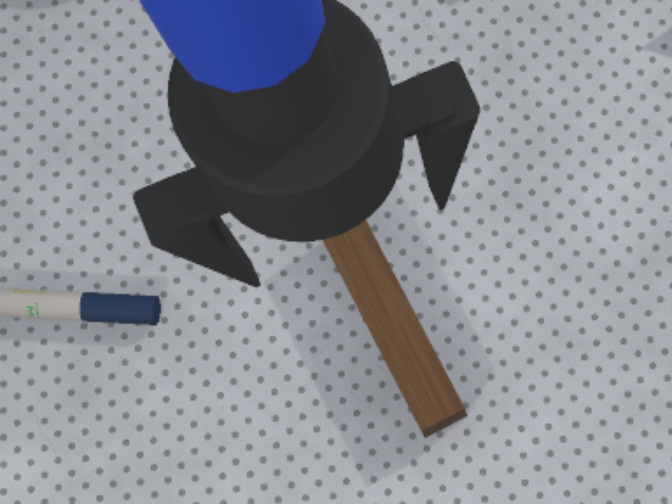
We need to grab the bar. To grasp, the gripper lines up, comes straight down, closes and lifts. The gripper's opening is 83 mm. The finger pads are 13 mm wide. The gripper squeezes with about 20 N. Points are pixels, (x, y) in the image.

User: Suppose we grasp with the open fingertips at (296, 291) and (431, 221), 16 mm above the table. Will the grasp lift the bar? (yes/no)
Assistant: yes
